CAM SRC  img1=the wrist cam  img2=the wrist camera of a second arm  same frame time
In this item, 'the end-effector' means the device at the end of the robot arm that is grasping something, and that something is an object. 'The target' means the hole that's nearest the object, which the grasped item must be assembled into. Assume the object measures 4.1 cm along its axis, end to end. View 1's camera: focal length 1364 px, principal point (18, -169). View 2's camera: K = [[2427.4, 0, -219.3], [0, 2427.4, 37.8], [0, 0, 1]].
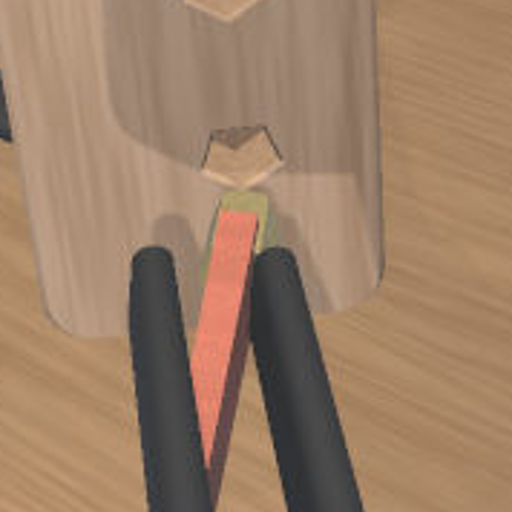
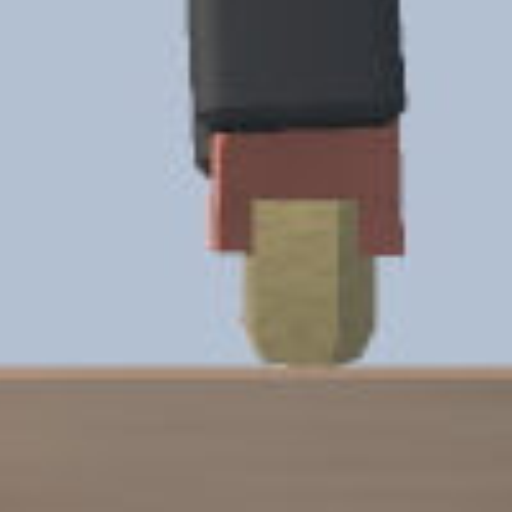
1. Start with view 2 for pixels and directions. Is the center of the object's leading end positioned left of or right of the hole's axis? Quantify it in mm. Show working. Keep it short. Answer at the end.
Tip at (304, 359), hole at (238, 425)
Gap along the axis ≈ 3.6 mm
Pushed straight in, it lands at (308, 424)
Its miss has a component of 69.5 px right
Scale that way ≈ 18.68 px/mm
Offset = 69.5 / 18.68 = 3.7 mm
=> Right, 3.7 mm
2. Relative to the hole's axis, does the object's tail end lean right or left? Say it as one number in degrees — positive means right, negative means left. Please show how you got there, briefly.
Tip at (304, 359)
10 mm back along its center line: (305, 177)
If it were straight, that would be at (293, 181)
The difference has a component of 10.9 px right
At about 18.42 px/mm, that's 10.9 / 18.42 = 0.6 mm
Its tail end leans asin(0.6 / 10) = 3° that way, so its tip points left
=> 3
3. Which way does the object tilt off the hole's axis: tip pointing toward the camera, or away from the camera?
Away
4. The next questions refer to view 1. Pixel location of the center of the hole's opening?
(241, 156)
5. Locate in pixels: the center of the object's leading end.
(248, 210)
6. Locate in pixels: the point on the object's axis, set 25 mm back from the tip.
(208, 413)
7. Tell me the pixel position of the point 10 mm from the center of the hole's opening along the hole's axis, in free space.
(257, 224)
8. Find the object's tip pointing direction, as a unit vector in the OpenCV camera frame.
[0.28, -0.45, 0.85]
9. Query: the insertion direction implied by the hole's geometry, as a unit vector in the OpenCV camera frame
[-0.01, -0.43, 0.90]
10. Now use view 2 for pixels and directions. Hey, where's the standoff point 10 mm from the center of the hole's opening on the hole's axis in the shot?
(229, 244)
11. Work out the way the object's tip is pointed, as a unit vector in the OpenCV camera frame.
[0.00, 1.00, 0.01]
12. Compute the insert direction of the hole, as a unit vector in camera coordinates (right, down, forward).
[0.00, 0.96, -0.28]
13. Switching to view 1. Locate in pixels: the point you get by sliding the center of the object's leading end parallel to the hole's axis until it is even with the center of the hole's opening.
(242, 186)
